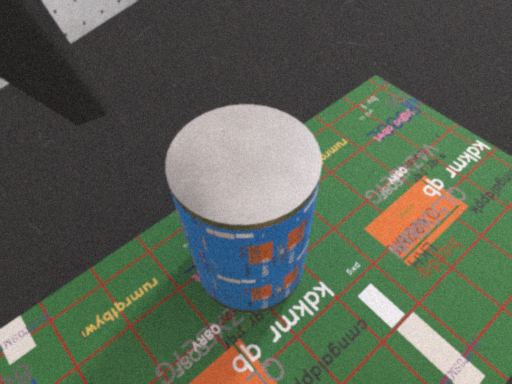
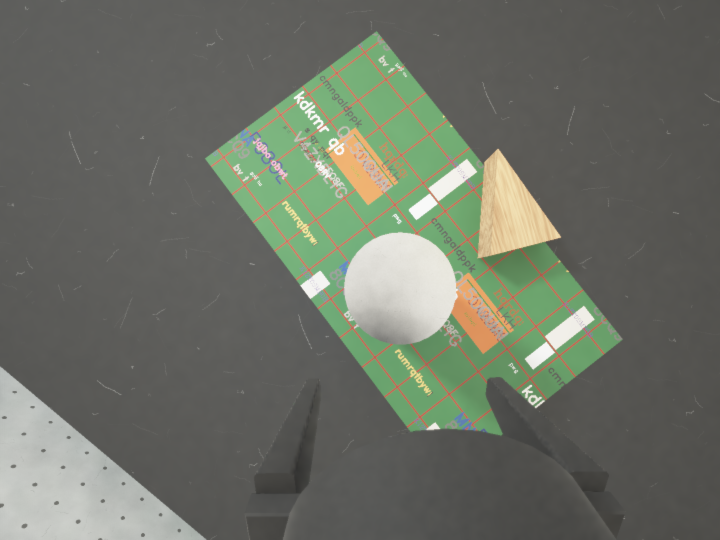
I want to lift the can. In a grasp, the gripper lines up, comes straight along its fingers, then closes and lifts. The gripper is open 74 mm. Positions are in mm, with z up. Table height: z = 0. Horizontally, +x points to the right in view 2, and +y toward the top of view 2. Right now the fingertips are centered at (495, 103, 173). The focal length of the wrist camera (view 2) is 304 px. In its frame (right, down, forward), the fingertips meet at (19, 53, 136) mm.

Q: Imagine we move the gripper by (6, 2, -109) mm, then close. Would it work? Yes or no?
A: No

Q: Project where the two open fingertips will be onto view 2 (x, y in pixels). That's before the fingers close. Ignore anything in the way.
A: (346, 339) and (438, 338)

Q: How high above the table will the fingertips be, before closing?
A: 64 mm

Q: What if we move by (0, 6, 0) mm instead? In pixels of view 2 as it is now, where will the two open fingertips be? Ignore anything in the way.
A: (322, 374) and (487, 372)

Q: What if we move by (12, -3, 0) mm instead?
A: (348, 395) and (514, 394)
